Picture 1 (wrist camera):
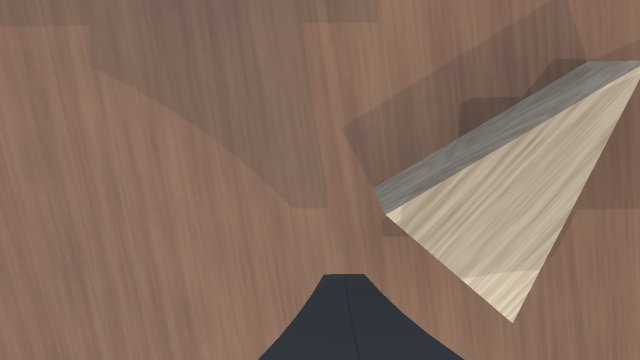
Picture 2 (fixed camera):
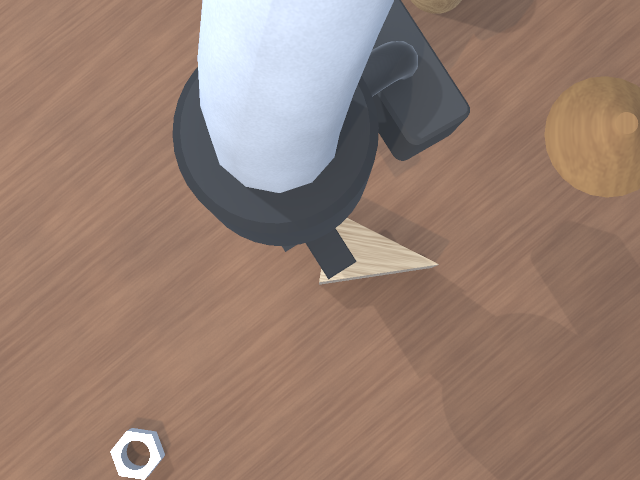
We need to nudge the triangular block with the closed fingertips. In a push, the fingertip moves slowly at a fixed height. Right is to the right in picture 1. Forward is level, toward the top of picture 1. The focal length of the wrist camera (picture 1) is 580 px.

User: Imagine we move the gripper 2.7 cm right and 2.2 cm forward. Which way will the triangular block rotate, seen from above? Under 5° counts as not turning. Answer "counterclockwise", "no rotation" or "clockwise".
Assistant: clockwise
